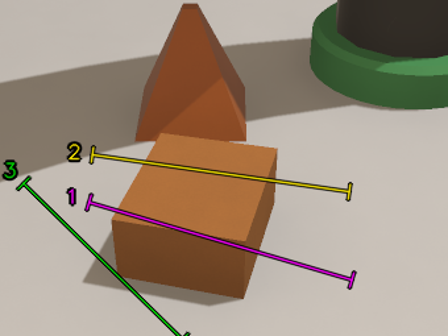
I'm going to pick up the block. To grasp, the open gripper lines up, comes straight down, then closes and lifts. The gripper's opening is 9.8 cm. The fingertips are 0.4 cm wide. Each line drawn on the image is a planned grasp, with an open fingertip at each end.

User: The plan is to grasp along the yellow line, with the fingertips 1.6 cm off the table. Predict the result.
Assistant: It's held firmly, and lifts cleanly.
